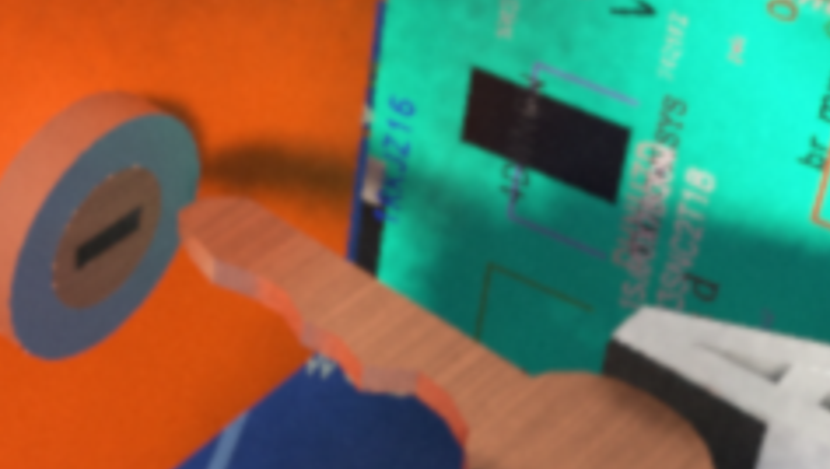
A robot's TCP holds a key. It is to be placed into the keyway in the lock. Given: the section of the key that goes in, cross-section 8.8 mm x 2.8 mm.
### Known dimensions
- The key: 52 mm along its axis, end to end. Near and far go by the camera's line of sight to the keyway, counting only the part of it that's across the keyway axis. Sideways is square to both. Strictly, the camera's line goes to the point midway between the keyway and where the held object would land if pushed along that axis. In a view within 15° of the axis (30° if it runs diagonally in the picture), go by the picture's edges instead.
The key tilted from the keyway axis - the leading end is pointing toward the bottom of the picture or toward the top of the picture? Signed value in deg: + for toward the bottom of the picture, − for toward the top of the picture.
-2
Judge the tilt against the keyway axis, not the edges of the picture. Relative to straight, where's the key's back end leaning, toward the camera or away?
It's leaning toward the camera.
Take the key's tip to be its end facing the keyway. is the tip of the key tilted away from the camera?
yes
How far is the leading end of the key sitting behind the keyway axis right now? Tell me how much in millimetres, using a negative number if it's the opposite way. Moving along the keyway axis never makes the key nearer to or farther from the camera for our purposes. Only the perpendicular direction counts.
-5.8
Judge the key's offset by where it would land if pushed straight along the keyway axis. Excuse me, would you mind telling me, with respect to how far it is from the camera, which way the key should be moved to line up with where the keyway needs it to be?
Farther from the camera
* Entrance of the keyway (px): [108, 238]
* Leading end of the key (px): [189, 216]
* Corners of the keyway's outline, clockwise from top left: [74, 248], [141, 204], [140, 228], [74, 272]
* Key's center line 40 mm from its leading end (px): [555, 456]
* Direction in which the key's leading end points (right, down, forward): [-0.72, -0.41, 0.56]
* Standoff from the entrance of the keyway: 9.5 mm
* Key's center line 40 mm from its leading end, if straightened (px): [570, 446]
